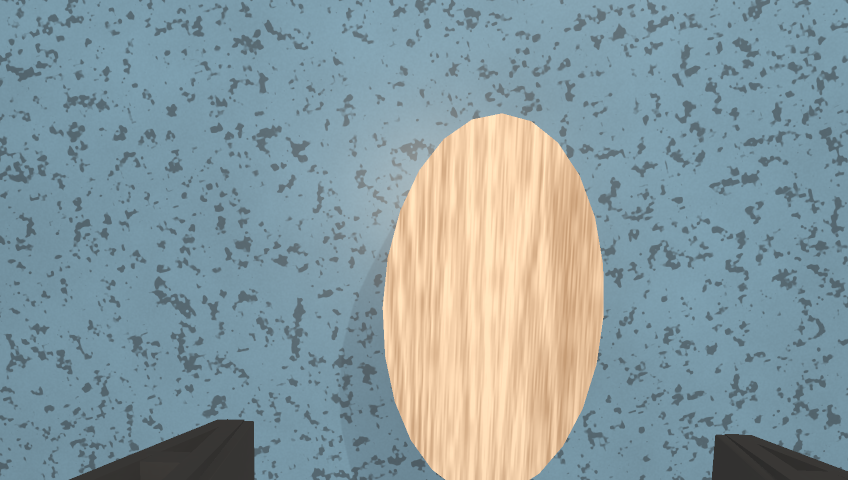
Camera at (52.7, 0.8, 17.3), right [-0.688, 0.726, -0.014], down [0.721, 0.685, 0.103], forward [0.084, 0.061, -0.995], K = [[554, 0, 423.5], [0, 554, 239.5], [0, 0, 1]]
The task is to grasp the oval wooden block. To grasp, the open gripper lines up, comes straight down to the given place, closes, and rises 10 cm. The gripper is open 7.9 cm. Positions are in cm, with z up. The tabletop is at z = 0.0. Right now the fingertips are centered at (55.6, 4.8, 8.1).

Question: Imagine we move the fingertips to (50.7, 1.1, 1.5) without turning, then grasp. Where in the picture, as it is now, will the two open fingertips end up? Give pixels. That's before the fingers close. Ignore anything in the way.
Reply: (349, 133) and (631, 140)

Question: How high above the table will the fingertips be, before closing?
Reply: 1.5 cm

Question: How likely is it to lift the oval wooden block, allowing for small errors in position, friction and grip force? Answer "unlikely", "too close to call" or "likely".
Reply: too close to call
